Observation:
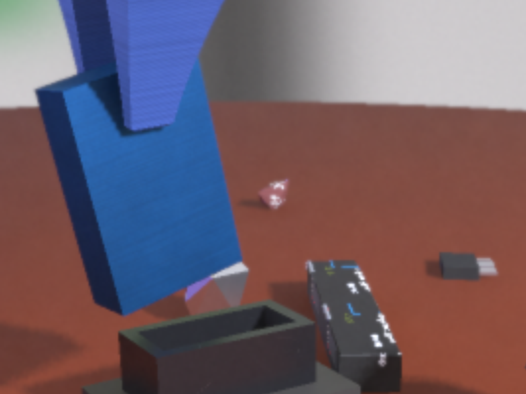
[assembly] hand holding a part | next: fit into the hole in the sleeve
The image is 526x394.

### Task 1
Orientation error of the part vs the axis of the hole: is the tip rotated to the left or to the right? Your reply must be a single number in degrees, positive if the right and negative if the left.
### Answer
10
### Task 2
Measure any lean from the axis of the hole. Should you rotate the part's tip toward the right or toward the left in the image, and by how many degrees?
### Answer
Toward the left, 10°
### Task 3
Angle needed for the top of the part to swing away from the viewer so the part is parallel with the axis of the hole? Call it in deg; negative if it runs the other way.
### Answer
5
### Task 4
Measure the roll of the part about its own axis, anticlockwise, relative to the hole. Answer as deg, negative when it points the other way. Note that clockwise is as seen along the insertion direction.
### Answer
6
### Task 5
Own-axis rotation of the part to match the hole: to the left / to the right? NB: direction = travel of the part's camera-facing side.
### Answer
Left
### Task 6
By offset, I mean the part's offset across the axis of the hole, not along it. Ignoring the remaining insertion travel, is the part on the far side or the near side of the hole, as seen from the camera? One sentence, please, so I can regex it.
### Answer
It is on the far side.
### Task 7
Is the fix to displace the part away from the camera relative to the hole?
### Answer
No
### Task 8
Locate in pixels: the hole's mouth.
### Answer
[217, 326]
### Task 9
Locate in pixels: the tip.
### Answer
[169, 282]
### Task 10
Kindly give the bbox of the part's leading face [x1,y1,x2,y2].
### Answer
[94, 250, 242, 317]
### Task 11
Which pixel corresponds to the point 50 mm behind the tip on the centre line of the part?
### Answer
[134, 142]
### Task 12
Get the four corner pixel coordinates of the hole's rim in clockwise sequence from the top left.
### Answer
[136, 332], [265, 305], [297, 321], [163, 350]
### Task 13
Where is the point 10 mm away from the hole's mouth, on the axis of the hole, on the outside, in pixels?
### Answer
[216, 297]
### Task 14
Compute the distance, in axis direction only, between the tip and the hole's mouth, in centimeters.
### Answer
1.16 cm
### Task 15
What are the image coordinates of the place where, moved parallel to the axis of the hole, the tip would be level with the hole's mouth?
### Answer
[170, 314]
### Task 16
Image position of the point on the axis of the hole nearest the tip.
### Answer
[215, 293]
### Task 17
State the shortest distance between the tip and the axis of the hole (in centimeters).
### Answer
2.11 cm
